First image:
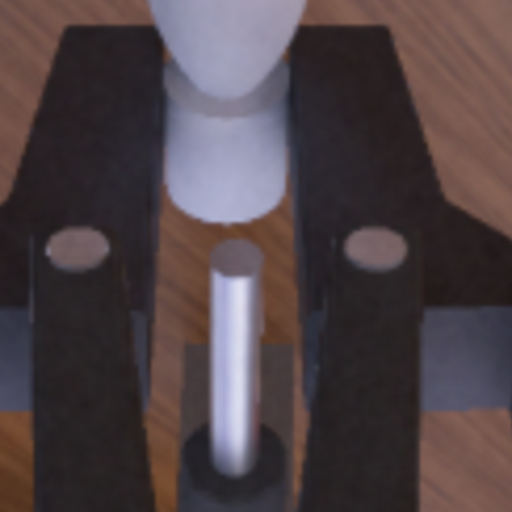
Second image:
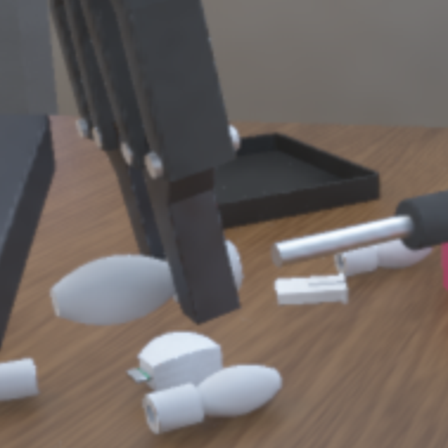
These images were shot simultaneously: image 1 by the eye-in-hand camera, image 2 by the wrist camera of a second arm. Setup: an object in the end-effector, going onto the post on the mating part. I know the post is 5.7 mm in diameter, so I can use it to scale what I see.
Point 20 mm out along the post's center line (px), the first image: (237, 118)
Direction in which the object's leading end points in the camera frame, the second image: [0.91, -0.14, 0.40]
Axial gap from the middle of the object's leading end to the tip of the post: 11.7 mm
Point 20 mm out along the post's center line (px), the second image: (196, 273)
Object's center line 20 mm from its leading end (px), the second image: (148, 283)
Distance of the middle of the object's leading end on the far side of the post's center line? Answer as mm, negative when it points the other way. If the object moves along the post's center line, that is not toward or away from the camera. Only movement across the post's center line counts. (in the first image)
-0.4
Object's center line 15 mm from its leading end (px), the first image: (226, 67)
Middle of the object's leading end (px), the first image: (226, 182)
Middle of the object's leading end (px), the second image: (232, 265)
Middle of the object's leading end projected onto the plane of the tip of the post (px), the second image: (278, 255)
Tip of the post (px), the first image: (236, 258)
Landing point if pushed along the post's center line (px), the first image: (226, 261)
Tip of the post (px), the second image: (276, 255)
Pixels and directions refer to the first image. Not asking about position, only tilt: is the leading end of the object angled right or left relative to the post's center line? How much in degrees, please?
0°
